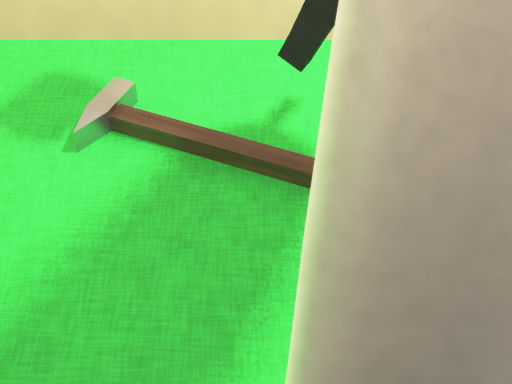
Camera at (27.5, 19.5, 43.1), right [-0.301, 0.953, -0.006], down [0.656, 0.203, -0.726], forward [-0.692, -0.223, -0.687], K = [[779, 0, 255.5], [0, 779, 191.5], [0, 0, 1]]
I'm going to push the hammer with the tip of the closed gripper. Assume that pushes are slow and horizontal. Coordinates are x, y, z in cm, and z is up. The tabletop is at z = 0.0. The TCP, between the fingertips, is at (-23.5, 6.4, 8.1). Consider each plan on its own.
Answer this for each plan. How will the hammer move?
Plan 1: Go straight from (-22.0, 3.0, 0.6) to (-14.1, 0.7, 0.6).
It slides, and turns clockwise by about 35° (seen from above).
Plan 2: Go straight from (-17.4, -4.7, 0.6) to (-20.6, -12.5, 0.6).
It slides, and turns clockwise by about 20° (seen from above).
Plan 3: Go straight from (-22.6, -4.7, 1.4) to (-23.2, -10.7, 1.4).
It slides, and turns counterclockwise by about 15° (seen from above).
